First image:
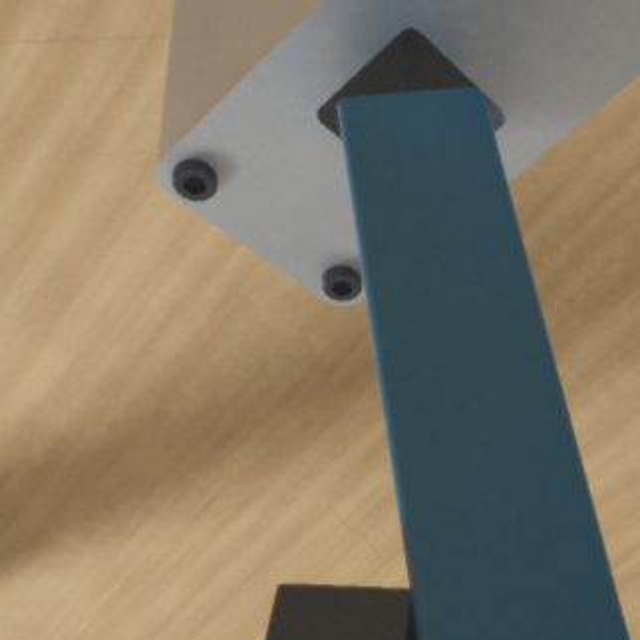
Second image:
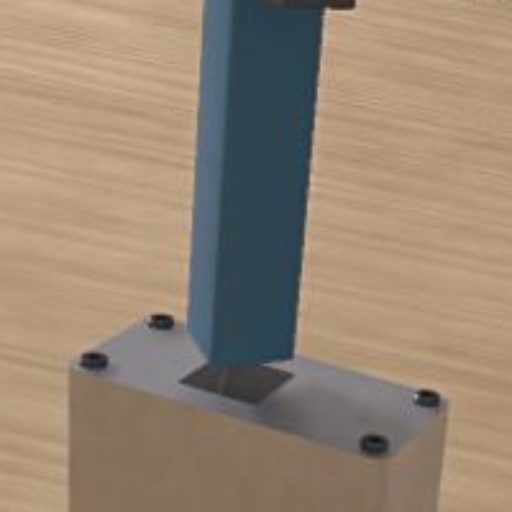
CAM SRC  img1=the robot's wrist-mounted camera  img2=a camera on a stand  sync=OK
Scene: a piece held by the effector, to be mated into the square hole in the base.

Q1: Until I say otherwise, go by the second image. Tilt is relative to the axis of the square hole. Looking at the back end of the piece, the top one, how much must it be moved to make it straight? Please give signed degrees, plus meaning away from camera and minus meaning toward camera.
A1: +4°

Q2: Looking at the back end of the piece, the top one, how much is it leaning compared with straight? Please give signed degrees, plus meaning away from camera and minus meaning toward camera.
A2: -4°
